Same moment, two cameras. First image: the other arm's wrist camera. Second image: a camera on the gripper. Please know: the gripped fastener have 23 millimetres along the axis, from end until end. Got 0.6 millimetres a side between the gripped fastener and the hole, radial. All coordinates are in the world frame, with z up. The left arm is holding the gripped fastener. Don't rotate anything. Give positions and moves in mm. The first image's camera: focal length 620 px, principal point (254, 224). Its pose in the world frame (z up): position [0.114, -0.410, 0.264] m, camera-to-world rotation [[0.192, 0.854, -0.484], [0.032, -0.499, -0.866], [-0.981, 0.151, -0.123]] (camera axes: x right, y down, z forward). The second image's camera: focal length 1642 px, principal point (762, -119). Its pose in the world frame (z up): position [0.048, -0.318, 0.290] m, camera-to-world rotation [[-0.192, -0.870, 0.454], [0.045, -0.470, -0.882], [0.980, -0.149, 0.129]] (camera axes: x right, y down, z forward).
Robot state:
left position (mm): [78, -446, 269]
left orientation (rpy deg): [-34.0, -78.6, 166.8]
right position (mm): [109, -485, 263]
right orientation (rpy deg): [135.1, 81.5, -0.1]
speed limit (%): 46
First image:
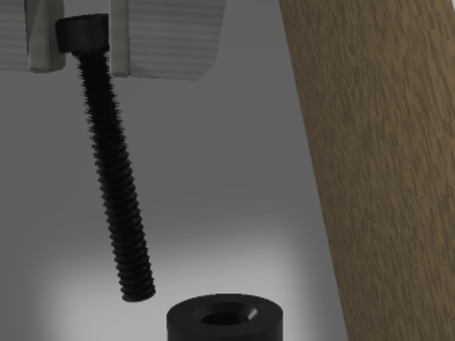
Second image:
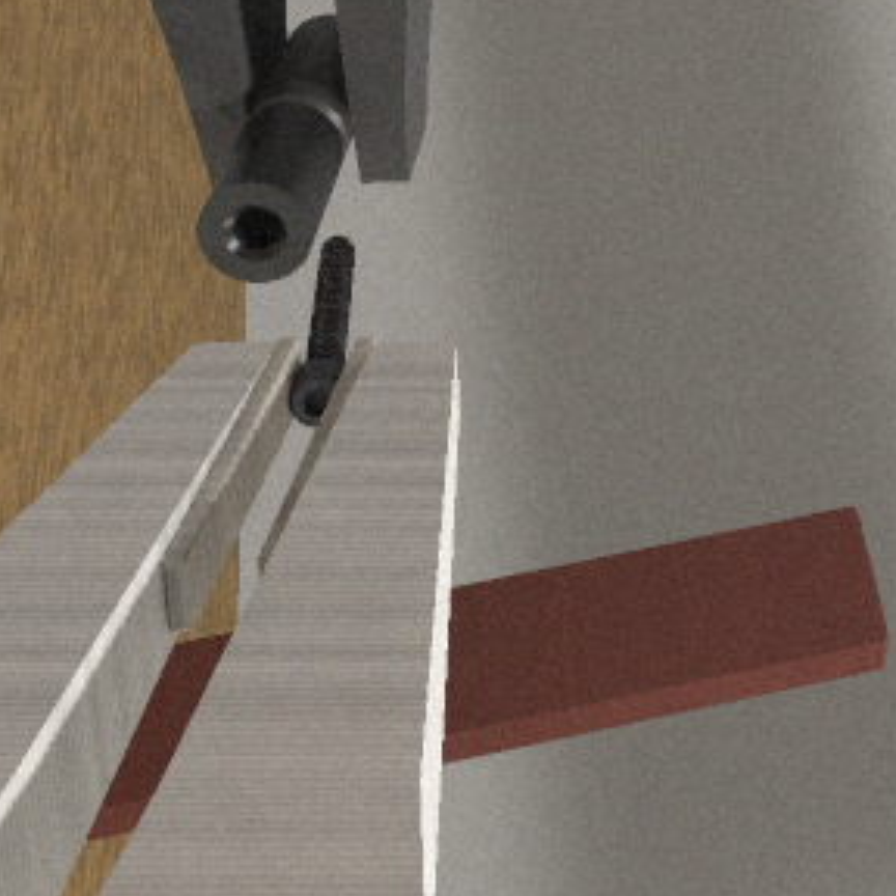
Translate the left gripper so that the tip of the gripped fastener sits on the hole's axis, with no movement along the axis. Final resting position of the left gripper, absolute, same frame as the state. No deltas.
[80, -445, 262]
